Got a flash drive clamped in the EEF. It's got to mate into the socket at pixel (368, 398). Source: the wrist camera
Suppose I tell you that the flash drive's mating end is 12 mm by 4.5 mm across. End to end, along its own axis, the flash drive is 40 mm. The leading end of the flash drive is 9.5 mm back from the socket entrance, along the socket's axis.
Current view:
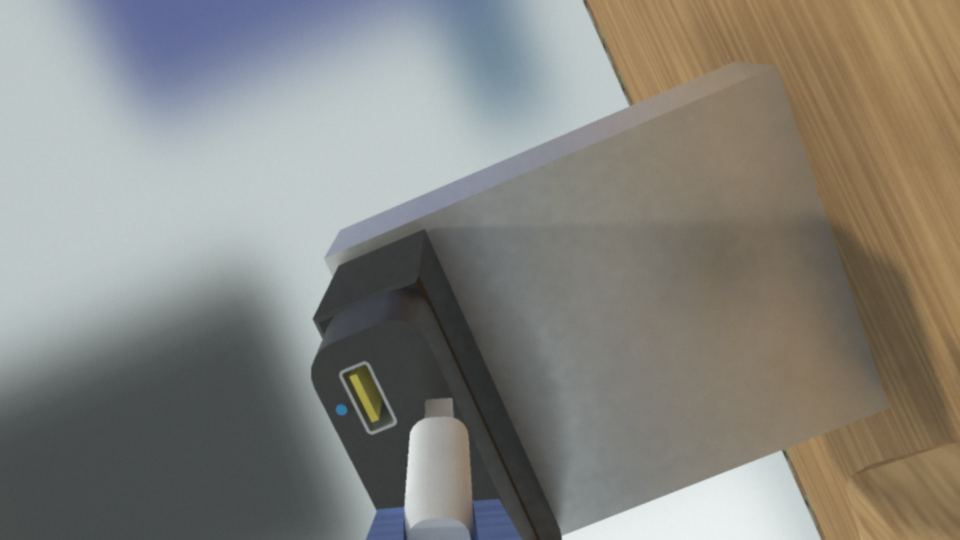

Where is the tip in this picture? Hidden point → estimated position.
(441, 430)
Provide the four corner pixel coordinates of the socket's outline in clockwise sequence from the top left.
(341, 373), (366, 363), (394, 422), (370, 432)
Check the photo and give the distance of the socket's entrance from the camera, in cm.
16.5 cm
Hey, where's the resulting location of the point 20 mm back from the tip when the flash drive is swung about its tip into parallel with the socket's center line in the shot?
(439, 487)
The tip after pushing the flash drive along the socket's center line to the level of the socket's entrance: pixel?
(441, 408)
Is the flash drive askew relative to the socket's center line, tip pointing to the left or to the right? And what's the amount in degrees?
1° left
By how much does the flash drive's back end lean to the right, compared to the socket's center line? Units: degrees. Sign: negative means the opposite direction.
1
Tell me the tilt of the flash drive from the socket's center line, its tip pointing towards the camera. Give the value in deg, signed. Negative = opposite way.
1
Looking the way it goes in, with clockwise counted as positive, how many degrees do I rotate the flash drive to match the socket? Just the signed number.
-20
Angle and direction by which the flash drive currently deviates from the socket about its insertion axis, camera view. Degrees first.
20° clockwise
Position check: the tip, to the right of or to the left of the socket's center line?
right
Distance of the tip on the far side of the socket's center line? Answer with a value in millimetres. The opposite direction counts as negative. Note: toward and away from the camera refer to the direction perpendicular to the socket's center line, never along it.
0
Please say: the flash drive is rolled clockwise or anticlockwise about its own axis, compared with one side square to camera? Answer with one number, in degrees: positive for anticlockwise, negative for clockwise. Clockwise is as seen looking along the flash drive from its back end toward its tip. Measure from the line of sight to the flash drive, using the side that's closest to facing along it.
4
